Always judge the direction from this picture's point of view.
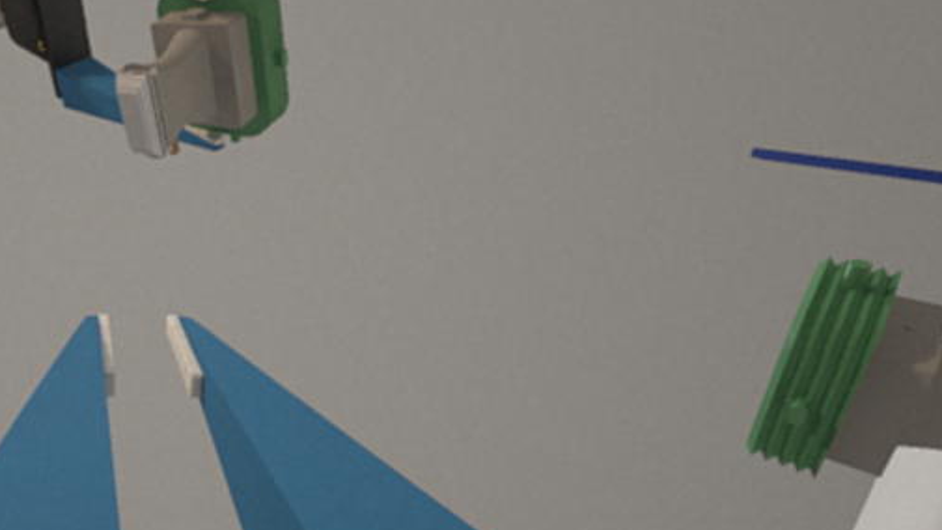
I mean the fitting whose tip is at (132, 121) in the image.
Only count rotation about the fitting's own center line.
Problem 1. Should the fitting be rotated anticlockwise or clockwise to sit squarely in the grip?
clockwise
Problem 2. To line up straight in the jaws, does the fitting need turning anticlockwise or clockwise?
clockwise
